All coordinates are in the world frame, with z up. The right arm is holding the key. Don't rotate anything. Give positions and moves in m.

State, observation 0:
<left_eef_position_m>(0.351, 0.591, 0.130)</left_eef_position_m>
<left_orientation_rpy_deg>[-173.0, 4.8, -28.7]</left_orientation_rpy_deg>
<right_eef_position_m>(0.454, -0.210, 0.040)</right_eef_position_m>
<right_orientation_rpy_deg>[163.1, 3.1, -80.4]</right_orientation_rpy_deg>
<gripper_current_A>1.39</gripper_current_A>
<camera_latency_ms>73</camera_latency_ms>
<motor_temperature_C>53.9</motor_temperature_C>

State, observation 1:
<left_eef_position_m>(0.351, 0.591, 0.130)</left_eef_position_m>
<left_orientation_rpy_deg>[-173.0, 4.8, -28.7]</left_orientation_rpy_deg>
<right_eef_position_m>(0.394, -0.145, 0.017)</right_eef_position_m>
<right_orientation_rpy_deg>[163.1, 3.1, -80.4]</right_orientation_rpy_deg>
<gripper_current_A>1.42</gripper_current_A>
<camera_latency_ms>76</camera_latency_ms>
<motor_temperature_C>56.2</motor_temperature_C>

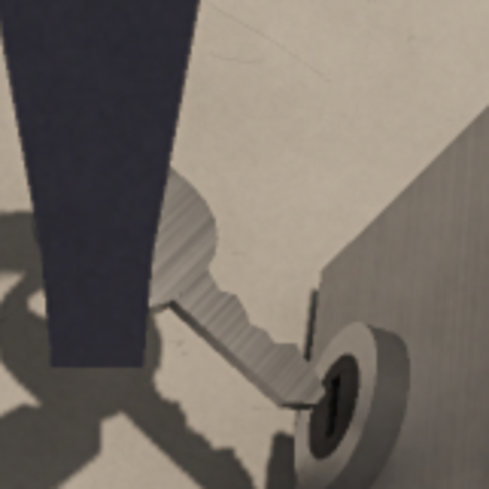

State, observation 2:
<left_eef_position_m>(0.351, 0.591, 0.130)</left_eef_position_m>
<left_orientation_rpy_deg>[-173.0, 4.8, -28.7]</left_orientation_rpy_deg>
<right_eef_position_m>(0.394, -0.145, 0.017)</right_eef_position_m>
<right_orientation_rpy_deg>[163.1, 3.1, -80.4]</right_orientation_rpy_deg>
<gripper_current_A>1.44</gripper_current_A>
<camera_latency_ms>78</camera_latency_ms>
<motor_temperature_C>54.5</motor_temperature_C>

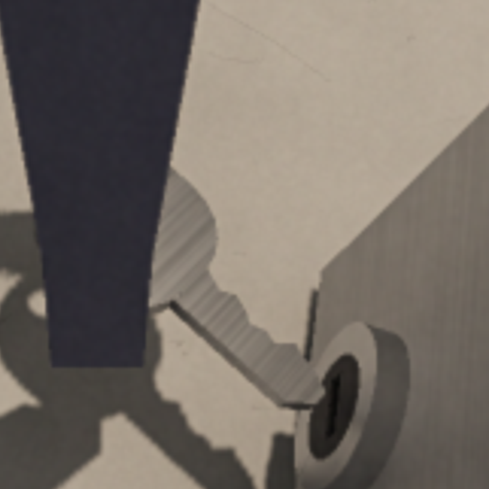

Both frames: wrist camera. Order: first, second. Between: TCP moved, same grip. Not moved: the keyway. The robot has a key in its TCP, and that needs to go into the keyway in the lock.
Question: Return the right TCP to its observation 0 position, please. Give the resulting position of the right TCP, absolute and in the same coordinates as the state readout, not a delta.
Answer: (0.454, -0.210, 0.040)

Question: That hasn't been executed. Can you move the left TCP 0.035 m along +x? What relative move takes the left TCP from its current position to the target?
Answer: (0.035, 0.000, 0.000)

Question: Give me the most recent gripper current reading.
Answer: 1.44 A
